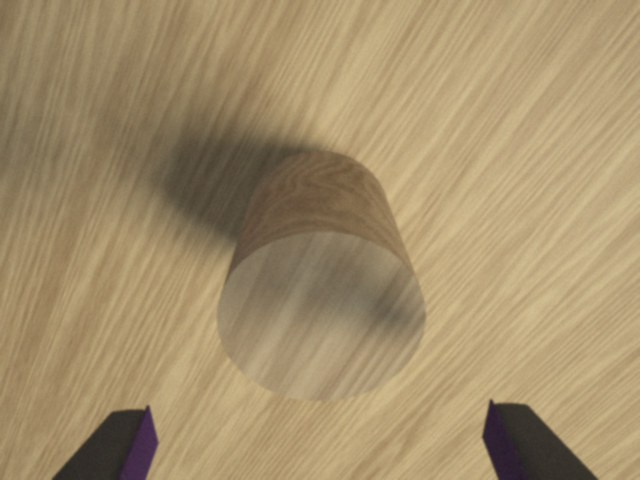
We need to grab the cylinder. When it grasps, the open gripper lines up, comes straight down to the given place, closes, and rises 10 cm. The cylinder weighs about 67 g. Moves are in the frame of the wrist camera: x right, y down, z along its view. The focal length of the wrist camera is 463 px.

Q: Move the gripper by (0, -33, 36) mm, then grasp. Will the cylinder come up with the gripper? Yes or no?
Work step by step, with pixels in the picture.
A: Open fingertips: (203, 248) and (439, 244)
Their height above the table: 38 mm
Way in: clear.
The fingers overlap it by 22 mm from their tips.
Width at the pads: 47 mm
Once gripped, the pads press on it about 10° from head-on.
Weight: about 67 g
Center of mass: (319, 261), 9 mm horizontally from the middle of where it's gripped
The pads can hold that.
Answer: Yes

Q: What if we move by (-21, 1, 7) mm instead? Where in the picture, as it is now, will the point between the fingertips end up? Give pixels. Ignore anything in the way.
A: (218, 413)

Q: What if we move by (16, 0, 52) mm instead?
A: (372, 353)

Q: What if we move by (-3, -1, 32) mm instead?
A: (308, 370)

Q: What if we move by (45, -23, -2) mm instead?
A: (560, 300)

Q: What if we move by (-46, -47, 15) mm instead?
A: (111, 184)

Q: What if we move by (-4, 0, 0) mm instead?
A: (298, 421)

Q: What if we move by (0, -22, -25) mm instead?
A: (320, 333)
